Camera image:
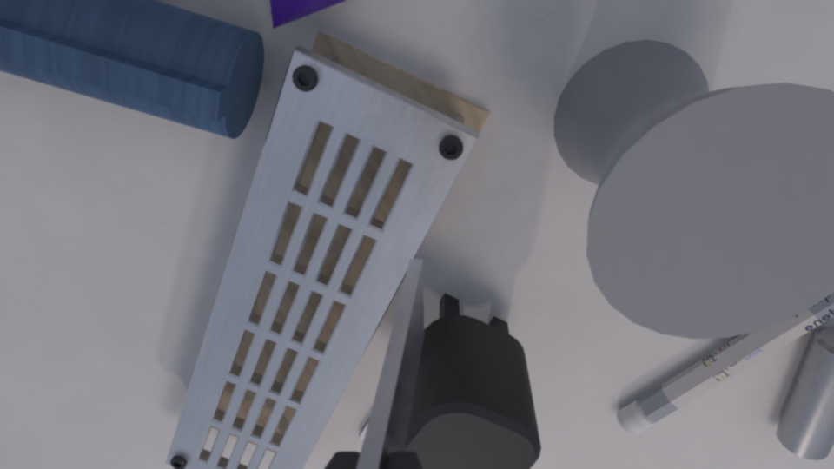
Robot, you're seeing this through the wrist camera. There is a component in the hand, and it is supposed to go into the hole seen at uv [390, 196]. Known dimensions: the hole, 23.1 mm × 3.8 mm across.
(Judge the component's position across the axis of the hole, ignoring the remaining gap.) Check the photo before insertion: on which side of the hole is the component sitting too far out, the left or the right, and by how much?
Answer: The right, 14.6 mm
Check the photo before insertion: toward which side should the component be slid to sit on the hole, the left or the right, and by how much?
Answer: The left, 14.6 mm
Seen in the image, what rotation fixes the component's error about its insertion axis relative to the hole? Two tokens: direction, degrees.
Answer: clockwise 25
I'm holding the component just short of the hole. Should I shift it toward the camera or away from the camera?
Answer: I should shift it toward the camera.
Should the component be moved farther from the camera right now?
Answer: No
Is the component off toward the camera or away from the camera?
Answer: away from the camera
